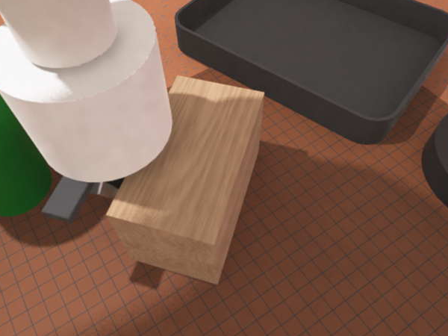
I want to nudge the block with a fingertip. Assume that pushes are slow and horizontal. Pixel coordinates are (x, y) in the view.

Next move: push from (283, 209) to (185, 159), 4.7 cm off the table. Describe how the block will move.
It slides along with almost no turn.
